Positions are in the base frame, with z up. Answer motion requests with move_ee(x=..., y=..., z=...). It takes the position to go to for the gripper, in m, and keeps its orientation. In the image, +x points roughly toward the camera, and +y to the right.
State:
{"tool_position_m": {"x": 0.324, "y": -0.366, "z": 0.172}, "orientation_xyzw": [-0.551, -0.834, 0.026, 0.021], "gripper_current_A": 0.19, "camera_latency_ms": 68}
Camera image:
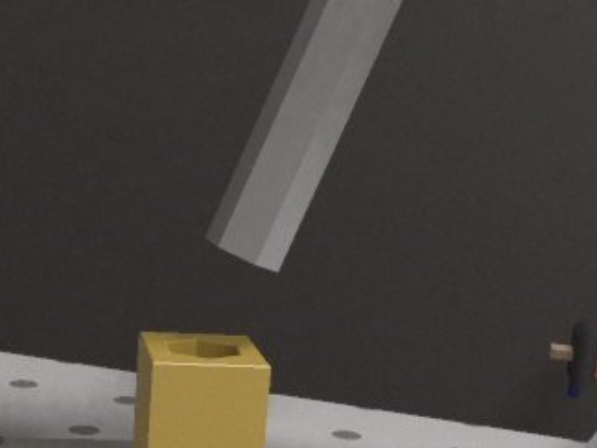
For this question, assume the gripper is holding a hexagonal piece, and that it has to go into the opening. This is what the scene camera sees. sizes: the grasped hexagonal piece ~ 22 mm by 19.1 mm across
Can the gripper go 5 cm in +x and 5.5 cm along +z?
move_ee(x=0.374, y=-0.366, z=0.227)
